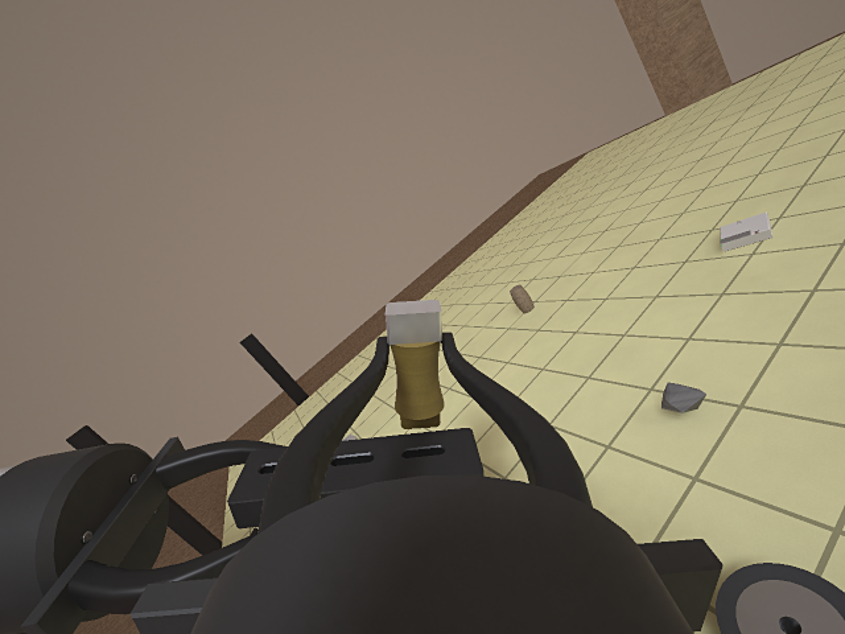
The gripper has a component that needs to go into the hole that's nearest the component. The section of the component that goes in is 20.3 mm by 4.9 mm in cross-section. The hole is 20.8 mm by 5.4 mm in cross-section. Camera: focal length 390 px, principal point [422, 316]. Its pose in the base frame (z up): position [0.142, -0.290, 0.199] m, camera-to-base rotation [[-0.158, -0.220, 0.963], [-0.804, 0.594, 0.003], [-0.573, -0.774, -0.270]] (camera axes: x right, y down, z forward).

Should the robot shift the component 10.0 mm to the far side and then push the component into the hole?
Not yet. That move goes the wrong way. Move the component 10.0 mm to the near side. Then guide it straight in.
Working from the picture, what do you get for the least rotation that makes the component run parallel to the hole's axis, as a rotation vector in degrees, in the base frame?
[-2, 0, 0]
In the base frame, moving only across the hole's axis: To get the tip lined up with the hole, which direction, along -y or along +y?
+y
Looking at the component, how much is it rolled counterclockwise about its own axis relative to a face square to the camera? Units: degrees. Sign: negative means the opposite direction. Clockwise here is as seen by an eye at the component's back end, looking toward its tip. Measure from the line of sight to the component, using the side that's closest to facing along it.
0
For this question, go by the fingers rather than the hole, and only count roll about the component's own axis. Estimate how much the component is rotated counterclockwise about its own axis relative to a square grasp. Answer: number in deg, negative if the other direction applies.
0
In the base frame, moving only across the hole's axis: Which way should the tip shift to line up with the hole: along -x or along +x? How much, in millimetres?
9.8 mm -x
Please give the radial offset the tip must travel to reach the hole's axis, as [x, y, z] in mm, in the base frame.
[-9.8, 1.8, -0.8]
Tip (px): [420, 425]
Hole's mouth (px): [423, 451]
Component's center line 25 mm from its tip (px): [418, 383]
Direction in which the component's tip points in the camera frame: [0.05, 0.93, 0.37]
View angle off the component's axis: 53°
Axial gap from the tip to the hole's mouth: 8.1 mm
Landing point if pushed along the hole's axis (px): [422, 438]
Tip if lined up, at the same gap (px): [421, 438]
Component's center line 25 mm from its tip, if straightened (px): [416, 383]
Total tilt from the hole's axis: 2°
